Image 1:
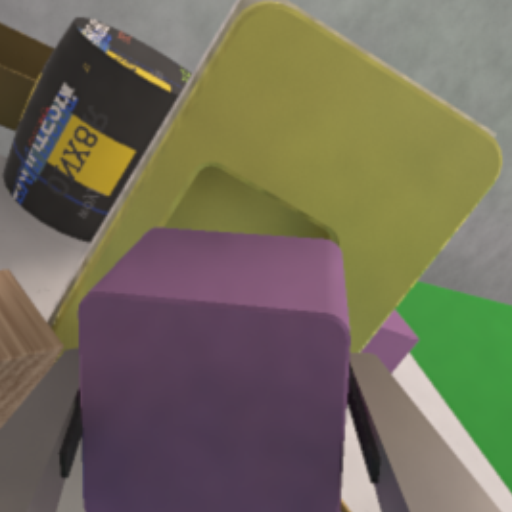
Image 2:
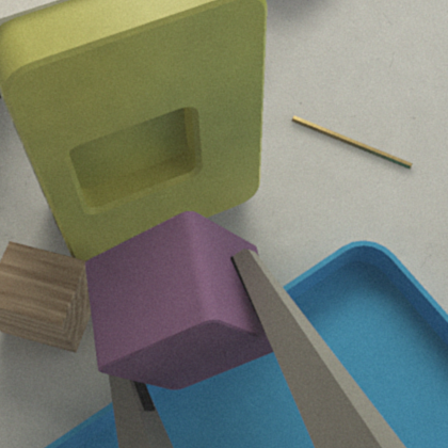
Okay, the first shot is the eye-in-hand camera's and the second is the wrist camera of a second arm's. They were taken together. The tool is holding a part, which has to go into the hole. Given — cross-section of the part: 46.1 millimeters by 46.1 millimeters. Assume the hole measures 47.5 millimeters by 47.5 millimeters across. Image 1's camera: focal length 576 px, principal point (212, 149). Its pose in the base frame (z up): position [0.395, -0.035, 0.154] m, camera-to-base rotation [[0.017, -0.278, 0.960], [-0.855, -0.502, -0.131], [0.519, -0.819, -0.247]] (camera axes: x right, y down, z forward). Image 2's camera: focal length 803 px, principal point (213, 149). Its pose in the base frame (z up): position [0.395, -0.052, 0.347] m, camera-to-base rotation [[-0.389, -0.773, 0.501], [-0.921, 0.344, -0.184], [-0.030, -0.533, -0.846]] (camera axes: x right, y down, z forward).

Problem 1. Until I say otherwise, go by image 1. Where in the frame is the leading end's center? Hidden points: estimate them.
(237, 326)

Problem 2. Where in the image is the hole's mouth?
(231, 262)

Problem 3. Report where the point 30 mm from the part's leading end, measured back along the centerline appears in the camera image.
(214, 401)

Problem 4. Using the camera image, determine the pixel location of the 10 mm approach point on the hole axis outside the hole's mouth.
(232, 278)

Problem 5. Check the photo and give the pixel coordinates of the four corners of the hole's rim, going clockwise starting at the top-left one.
(205, 162), (338, 239), (255, 353), (128, 284)

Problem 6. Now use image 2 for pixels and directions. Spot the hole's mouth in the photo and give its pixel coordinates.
(138, 163)

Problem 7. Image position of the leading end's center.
(173, 254)

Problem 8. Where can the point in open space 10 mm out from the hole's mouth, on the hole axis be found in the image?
(147, 184)

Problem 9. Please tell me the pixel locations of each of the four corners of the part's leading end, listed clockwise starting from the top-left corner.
(82, 262), (189, 208), (258, 247), (159, 292)

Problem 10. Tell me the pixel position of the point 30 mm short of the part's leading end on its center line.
(188, 335)

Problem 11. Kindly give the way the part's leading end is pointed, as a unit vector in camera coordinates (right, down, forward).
[-0.20, -0.82, 0.53]

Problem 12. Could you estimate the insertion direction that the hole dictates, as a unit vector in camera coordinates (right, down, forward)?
[-0.39, -0.77, 0.50]

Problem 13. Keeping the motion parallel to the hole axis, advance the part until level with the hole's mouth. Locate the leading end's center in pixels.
(131, 158)

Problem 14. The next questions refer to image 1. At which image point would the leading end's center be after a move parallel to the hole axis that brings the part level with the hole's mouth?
(234, 245)

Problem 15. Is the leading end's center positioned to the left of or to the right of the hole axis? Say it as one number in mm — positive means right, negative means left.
1.0

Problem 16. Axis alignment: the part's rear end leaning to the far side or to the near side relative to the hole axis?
near side

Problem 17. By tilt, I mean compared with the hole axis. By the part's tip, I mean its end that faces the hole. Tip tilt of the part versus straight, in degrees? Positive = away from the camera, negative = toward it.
+7°

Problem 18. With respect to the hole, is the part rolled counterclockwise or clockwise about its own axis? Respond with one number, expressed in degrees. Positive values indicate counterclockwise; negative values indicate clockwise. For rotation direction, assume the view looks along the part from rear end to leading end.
31

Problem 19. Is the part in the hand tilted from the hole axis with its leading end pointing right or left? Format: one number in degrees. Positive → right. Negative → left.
9

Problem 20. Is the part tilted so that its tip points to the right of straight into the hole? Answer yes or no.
yes

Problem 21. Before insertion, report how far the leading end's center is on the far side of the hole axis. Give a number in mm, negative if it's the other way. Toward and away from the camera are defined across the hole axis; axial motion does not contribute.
-5.8

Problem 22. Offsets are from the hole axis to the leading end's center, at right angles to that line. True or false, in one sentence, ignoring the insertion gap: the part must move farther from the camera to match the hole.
True, it must move farther from the camera.

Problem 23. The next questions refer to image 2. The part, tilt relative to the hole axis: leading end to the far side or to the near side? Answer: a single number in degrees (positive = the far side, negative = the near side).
2

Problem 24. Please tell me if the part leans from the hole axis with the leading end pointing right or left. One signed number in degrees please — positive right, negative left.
11
